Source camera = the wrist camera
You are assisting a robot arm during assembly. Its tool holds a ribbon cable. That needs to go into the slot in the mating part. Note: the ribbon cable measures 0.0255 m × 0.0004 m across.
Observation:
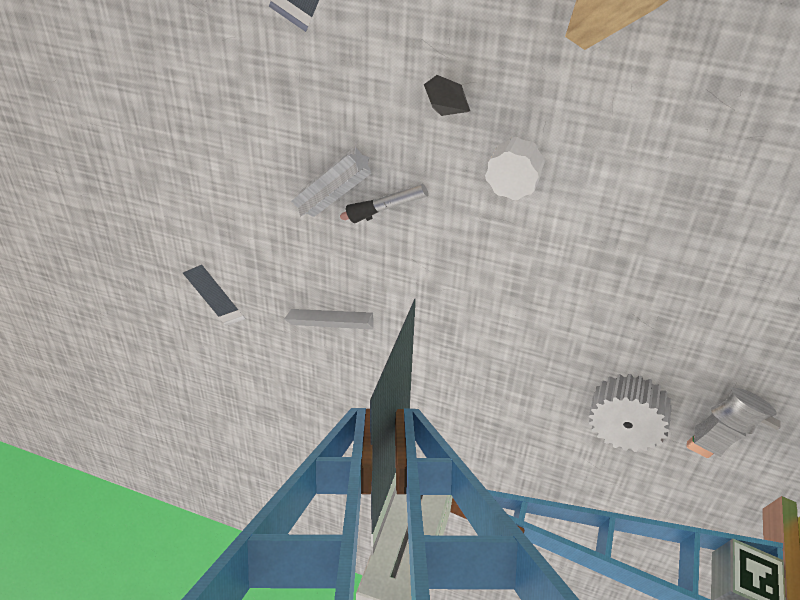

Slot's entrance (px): (409, 527)
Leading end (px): (390, 505)
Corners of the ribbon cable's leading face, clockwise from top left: (404, 463), (406, 464), (374, 552), (372, 551)
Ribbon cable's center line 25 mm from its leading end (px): (391, 447)
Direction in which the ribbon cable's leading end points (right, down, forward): [-0.02, 0.70, 0.71]
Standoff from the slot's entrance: 11 mm
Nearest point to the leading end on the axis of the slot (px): (410, 506)
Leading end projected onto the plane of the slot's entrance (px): (389, 527)
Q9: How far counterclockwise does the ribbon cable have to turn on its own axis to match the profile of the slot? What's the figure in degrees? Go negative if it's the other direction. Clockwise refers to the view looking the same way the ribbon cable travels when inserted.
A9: 0
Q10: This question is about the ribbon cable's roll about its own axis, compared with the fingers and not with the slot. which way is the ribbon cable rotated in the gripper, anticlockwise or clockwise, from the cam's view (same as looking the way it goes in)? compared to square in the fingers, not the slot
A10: clockwise
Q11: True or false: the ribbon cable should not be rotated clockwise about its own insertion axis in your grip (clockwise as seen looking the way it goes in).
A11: True
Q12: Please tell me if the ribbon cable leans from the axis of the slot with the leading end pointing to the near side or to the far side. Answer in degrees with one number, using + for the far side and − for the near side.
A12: 0
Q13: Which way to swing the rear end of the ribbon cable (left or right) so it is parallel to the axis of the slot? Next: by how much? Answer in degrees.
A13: 0 degrees
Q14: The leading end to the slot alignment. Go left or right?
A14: Right
